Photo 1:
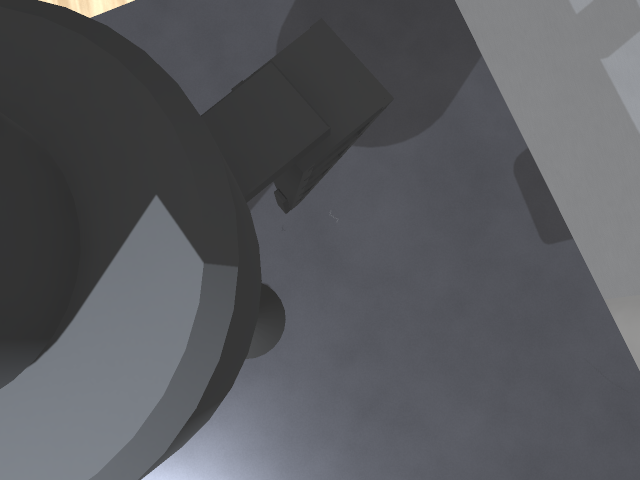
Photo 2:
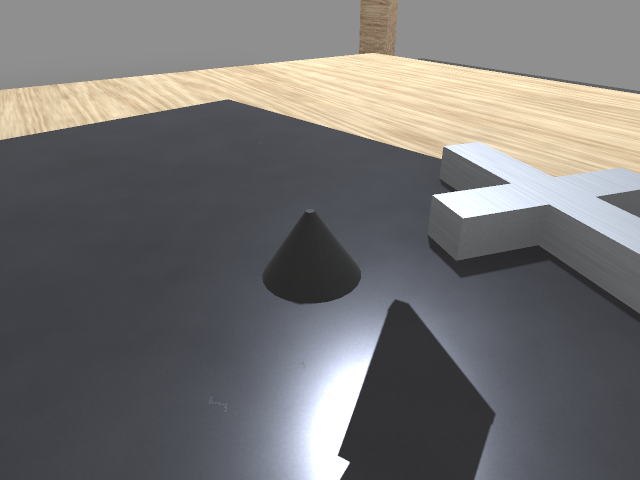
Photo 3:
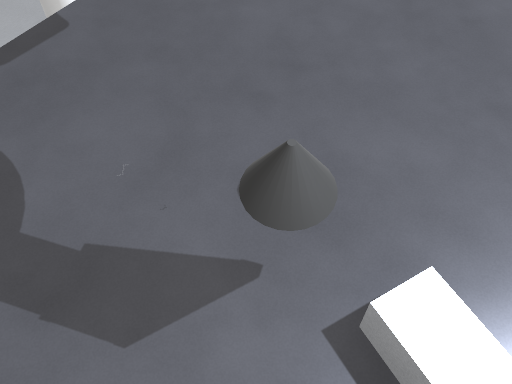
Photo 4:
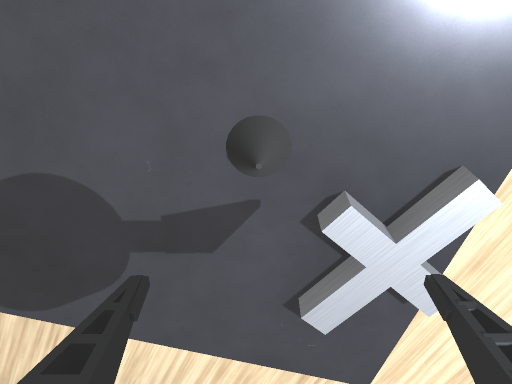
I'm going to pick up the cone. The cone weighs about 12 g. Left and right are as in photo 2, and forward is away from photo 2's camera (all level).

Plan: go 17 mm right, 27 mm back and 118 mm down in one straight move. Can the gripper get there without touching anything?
No.
